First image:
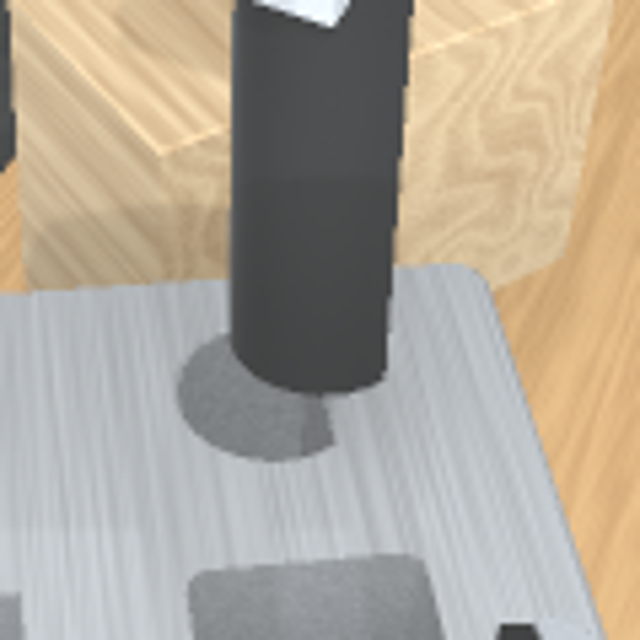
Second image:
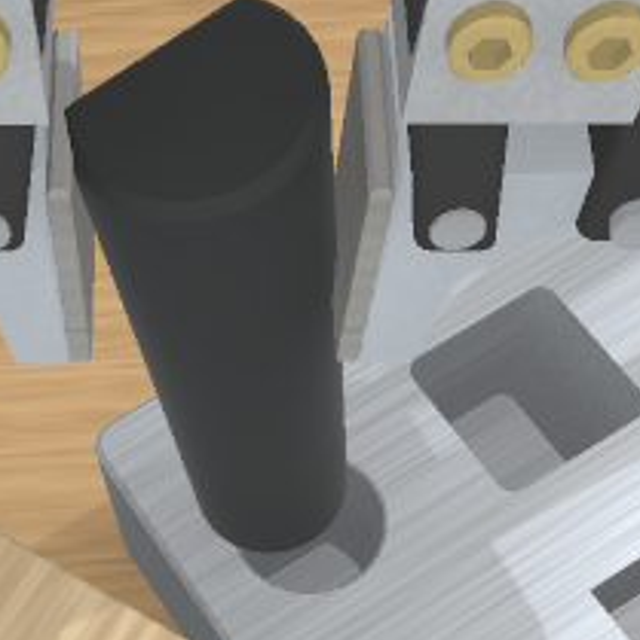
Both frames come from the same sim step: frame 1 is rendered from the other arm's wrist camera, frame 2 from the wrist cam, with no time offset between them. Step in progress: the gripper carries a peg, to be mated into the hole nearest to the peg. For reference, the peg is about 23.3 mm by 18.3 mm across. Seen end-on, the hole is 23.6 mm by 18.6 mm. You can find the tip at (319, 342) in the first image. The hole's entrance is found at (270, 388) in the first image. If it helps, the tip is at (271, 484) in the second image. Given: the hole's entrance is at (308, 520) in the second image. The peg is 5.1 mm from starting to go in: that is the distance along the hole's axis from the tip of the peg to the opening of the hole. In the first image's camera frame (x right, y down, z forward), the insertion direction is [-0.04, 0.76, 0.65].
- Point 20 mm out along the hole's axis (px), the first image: (277, 275)
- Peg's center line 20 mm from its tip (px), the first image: (325, 216)
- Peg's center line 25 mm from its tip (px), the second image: (257, 416)
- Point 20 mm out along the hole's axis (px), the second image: (312, 464)
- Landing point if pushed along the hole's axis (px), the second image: (271, 497)
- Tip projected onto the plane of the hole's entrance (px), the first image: (316, 369)
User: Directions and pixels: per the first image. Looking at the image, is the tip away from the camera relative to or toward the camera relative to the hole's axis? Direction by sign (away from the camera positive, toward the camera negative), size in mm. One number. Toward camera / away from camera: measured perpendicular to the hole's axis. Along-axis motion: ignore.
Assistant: 4.0
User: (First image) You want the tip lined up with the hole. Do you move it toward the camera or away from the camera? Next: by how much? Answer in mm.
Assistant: 4.0 mm toward
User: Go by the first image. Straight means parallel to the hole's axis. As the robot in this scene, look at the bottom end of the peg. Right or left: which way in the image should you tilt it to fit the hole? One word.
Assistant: left
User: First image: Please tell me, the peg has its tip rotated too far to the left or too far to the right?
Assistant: Too far to the right.
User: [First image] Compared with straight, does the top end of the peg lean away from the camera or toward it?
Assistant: away
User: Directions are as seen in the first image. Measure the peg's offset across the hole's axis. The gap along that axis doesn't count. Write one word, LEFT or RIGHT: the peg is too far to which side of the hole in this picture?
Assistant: RIGHT
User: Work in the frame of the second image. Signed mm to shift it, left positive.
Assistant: -6.0 mm
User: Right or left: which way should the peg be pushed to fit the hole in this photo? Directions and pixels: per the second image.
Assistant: It should be pushed to the right.
